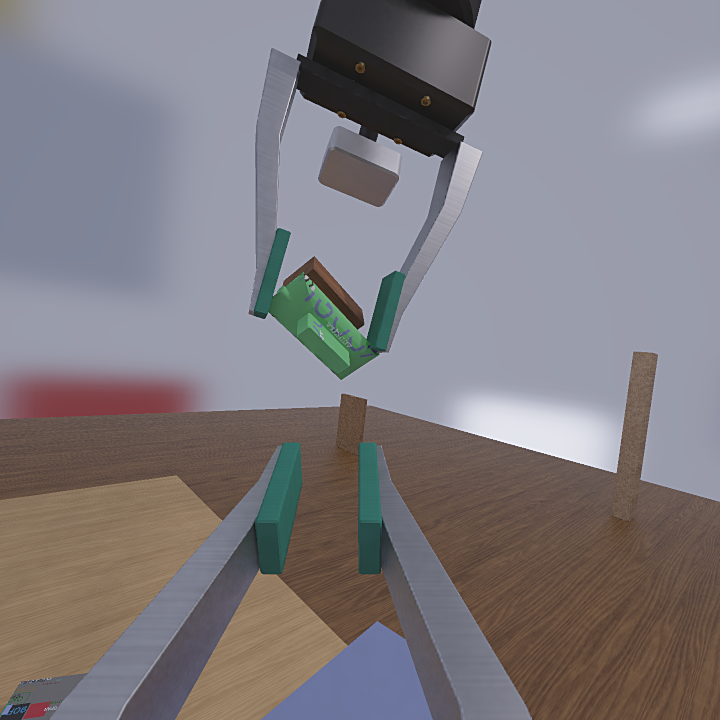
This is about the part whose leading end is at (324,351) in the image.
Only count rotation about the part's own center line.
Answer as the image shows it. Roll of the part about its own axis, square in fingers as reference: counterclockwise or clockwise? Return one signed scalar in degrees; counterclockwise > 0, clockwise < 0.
-30.2
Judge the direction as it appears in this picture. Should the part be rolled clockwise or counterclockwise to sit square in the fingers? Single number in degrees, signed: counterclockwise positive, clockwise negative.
30.2
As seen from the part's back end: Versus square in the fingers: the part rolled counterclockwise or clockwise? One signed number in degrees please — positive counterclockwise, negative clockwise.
30.2
